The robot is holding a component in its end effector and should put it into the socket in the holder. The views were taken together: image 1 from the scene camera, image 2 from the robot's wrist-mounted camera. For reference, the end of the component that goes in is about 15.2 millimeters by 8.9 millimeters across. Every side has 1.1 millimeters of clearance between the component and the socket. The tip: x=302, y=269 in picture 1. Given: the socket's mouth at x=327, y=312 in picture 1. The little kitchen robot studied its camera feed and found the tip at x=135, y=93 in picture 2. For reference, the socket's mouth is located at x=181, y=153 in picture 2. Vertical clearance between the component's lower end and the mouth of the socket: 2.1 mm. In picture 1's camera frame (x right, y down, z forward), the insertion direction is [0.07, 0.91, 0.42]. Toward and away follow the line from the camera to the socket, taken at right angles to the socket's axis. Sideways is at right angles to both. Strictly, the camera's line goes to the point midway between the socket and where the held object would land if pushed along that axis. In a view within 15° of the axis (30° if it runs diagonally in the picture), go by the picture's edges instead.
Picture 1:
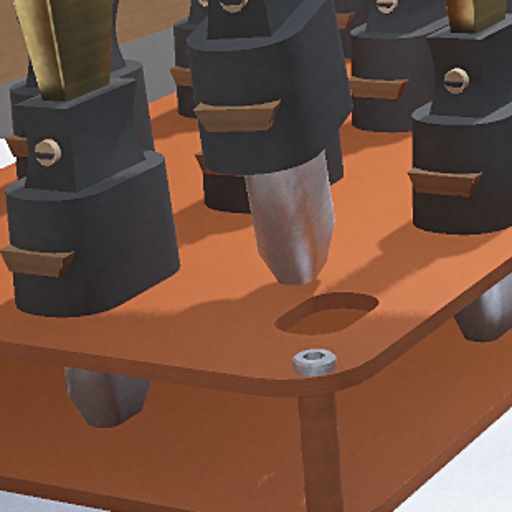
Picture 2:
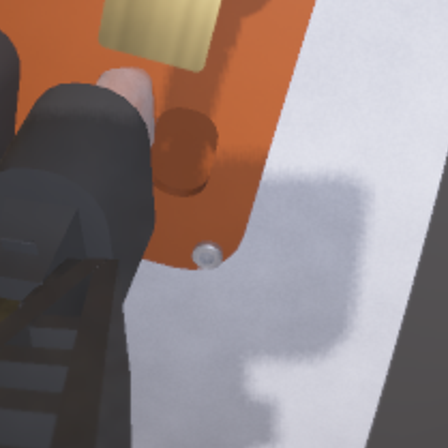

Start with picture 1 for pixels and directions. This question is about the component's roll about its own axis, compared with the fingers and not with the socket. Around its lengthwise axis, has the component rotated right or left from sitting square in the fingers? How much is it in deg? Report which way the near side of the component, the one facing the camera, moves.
Left, 6 degrees

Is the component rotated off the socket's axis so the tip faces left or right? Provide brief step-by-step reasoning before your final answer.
Tip at x=302, y=269
30 mm back along its center line: x=269, y=70
If it were straight, that would be at x=287, y=62
The difference has a component of 18.3 px left
At about 7.29 px/mm, that's 18.3 / 7.29 = 2.5 mm
Its rear end leans asin(2.5 / 30) = 5° that way, so its tip points right
Answer: Right

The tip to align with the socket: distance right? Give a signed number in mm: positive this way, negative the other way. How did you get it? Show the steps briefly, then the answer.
Tip at x=302, y=269, socket at x=327, y=312
Gap along the axis ≈ 2.1 mm
Pushed straight in, it lands at x=303, y=283
Its miss has a component of 21.3 px left
Scale that way ≈ 7.07 px/mm
Offset = 21.3 / 7.07 = 3.0 mm
Answer: 3.0

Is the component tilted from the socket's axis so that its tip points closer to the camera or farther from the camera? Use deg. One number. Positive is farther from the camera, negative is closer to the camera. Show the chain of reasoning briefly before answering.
Tip at x=302, y=269
30 mm back along its center line: x=269, y=70
If it were straight, that would be at x=287, y=62
The difference has a component of 5.2 px closer to the camera
At about 1.62 px/mm, that's 5.2 / 1.62 = 3.2 mm
Its rear end leans asin(3.2 / 30) = 6° that way, so its tip points farther from the camera
Answer: 6

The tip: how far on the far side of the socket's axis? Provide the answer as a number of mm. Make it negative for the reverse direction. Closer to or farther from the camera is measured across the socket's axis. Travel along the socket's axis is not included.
13.2

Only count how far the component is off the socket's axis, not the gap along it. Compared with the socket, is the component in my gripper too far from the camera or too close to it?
It's too far from the camera.

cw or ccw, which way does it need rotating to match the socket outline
cw

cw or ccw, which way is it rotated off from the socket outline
ccw

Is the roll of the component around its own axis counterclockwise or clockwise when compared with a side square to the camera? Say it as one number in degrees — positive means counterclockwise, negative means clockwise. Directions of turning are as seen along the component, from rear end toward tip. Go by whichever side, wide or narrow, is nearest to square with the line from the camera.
-21

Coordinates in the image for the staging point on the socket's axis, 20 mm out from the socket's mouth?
x=317, y=172

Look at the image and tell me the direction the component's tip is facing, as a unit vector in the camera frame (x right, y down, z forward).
[0.15, 0.85, 0.51]

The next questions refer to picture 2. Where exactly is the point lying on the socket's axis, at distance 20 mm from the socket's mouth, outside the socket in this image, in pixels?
x=157, y=220

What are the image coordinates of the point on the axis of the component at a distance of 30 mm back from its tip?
x=73, y=215

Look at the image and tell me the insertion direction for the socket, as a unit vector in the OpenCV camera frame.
[0.00, -0.49, 0.87]

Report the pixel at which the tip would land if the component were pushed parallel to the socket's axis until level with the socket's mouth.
x=138, y=88

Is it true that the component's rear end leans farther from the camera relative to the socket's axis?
Yes
